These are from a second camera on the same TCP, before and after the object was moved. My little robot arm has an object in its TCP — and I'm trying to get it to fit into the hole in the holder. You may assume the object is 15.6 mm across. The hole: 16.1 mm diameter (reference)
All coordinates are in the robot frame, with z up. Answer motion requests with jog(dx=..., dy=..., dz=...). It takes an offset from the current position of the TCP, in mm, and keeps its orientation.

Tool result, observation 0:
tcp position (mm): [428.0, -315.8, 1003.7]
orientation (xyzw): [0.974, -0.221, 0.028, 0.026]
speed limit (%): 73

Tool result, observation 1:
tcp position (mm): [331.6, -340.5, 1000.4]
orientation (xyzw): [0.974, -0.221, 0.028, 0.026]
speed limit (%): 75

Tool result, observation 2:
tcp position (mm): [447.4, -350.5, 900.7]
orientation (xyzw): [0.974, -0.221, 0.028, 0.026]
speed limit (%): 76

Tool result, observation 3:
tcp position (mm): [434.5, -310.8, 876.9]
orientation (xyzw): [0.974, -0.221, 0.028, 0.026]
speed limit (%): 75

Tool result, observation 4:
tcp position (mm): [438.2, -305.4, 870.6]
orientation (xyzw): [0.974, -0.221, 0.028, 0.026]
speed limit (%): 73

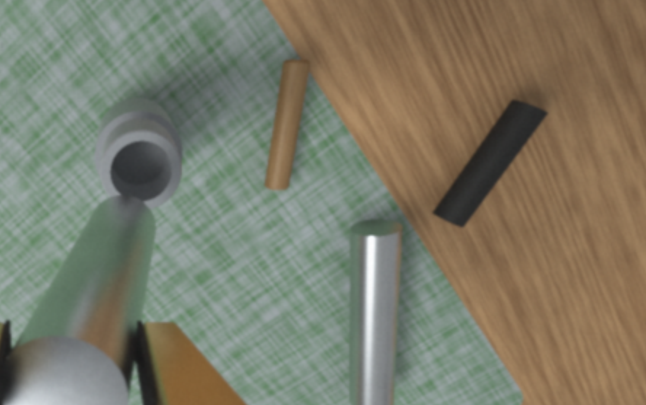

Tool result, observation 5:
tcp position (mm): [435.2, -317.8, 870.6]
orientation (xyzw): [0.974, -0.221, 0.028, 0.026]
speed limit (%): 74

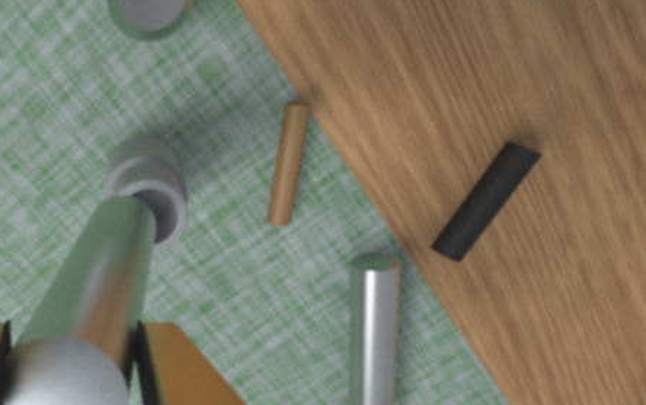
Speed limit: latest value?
74%
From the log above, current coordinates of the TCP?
[435.2, -317.8, 870.6]
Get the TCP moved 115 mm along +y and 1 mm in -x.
jog(dx=-1.0, dy=115.0, dz=0.0)
